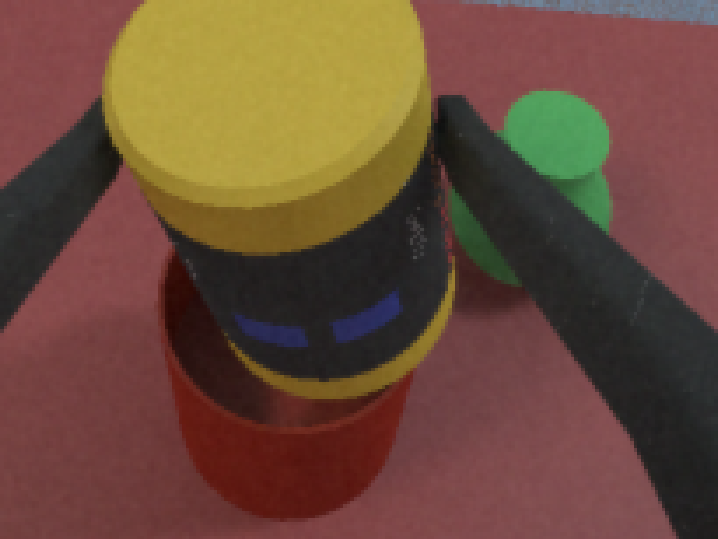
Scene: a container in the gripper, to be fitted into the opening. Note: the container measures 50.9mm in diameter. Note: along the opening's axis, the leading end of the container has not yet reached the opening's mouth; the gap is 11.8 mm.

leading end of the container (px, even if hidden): x=334, y=281
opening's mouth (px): x=292, y=293
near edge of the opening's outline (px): x=281, y=426
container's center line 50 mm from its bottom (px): x=293, y=158
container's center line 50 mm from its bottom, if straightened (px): x=348, y=159

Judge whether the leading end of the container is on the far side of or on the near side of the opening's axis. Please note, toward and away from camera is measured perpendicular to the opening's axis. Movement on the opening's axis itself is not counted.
near side

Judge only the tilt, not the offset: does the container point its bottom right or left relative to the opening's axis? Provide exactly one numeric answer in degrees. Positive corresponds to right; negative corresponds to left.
+11

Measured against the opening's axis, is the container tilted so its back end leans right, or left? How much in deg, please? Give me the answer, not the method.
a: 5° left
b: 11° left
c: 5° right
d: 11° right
b
